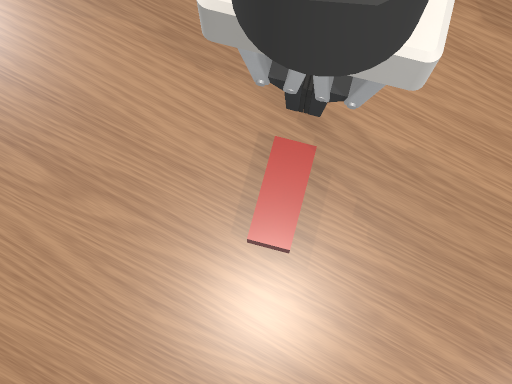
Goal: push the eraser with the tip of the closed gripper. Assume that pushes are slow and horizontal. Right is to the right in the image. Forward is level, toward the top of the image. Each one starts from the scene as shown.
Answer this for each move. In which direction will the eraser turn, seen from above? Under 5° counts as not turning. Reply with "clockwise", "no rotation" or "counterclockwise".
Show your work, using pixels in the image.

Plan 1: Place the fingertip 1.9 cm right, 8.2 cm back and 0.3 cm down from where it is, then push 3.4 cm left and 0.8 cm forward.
Center of mass: (282, 194)
Path: (345, 257) to (278, 240)
Looking along the push, its line passes 2.4 cm left of the center of mass.
Pushing on the left turns it clockwise.
Answer: clockwise

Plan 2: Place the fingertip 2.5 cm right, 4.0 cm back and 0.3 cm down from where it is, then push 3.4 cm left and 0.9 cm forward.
Center of mass: (282, 194)
Path: (353, 177) to (288, 161)
Looking along the push, its line passes 1.9 cm right of the center of mass.
Pushing on the right turns it counterclockwise.
Answer: counterclockwise

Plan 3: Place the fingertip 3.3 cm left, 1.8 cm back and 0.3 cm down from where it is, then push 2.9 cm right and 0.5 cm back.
Center of mass: (282, 194)
Path: (243, 137) to (298, 147)
Looking along the push, its line passes 2.7 cm left of the center of mass.
Pushing on the left turns it clockwise.
Answer: clockwise

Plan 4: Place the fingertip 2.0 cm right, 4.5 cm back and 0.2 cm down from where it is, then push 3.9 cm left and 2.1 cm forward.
Center of mass: (282, 194)
Path: (345, 186) to (270, 146)
Looking along the push, its line passes 2.0 cm right of the center of mass.
Pushing on the right turns it counterclockwise.
Answer: counterclockwise

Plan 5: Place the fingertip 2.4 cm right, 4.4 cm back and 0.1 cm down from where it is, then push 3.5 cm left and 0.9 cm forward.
Center of mass: (282, 194)
Path: (353, 182) to (286, 165)
Looking along the push, its line passes 1.5 cm right of the center of mass.
Pushing on the right turns it counterclockwise.
Answer: counterclockwise

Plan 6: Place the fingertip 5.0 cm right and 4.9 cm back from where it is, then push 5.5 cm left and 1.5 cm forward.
Center of mass: (282, 194)
Path: (404, 191) to (297, 164)
Looking along the push, its line passes 1.7 cm right of the center of mass.
Pushing on the right turns it counterclockwise.
Answer: counterclockwise

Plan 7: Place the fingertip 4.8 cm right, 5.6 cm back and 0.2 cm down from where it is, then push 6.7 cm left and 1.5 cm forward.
Center of mass: (282, 194)
Path: (400, 207) to (270, 178)
Looking along the push, its line passes 0.7 cm right of the center of mass.
Pushing on the right turns it counterclockwise.
Answer: counterclockwise

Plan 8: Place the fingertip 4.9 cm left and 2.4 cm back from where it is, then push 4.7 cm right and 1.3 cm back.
Center of mass: (282, 194)
Path: (212, 146) to (302, 170)
Looking along the push, its line passes 1.5 cm left of the center of mass.
Pushing on the left turns it clockwise.
Answer: clockwise
